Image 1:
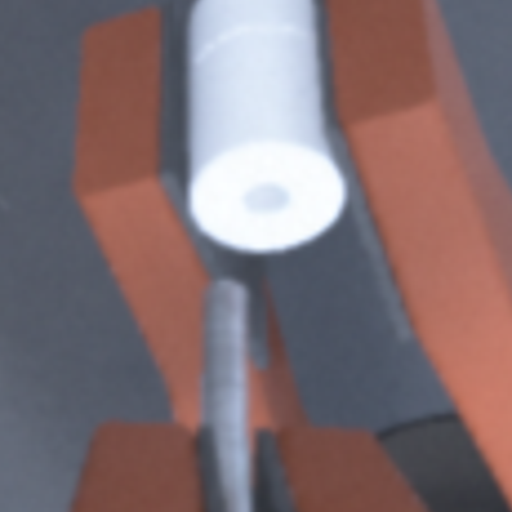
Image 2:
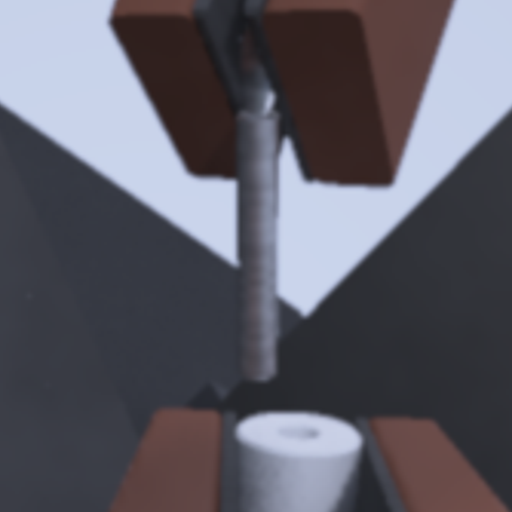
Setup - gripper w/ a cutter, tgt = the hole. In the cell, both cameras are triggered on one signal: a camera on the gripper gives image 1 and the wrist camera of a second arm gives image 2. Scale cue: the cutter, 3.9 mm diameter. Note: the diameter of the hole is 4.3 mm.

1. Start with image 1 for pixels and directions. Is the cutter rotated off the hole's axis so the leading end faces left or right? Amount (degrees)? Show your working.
Leading end at (223, 290)
10 mm back along its center line: (224, 390)
If it were straight, that would be at (225, 382)
The difference has a component of 2.0 px left
At about 12.03 px/mm, that's 2.0 / 12.03 = 0.2 mm
Its back end leans asin(0.2 / 10) = 1° that way, so its leading end points right
Final answer: 1° right
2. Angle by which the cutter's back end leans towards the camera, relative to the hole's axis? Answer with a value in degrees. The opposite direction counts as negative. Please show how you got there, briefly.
Leading end at (223, 290)
10 mm back along its center line: (224, 390)
If it were straight, that would be at (225, 382)
The difference has a component of 9.7 px away from the camera
At about 6.96 px/mm, that's 9.7 / 6.96 = 1.4 mm
Its back end leans asin(1.4 / 10) = 8° that way, so its leading end points towards the camera
Final answer: -8
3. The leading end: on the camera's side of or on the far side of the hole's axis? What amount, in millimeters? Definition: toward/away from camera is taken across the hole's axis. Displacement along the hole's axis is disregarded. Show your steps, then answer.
Image 1: leading end at (223, 290), hole at (266, 201)
Image 2: leading end at (256, 374), hole at (298, 431)
Let g be the gap along the axis, d the offset away from image 1's camera, and s the offset to the right in image 1
s ≈ -3.9 mm
In image 1 it looks 7.4 mm out along the axis: 0.73 g + 0.69 d + 0.02 s = 7.4
In image 2 it looks 5.4 mm out along the axis: 0.95 g - 0.32 d - 0.06 s = 5.4
Solving: g = 6.7 mm, d = 3.7 mm
Final answer: 3.7 mm to the far side
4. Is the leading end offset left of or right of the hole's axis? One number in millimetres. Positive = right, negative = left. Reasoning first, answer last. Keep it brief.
Leading end at (223, 290), hole at (266, 201)
Gap along the axis ≈ 6.8 mm
Pushed straight in, it lands at (222, 232)
Its miss has a component of 44.2 px left
Scale that way ≈ 11.38 px/mm
Offset = 44.2 / 11.38 = 3.9 mm
Final answer: -3.9
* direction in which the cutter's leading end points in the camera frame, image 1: [0.07, -0.90, 0.44]
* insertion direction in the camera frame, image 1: [0.07, -0.83, 0.56]
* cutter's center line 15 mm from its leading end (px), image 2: (257, 227)
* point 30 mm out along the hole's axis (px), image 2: (319, 133)
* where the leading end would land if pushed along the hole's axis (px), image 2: (253, 437)
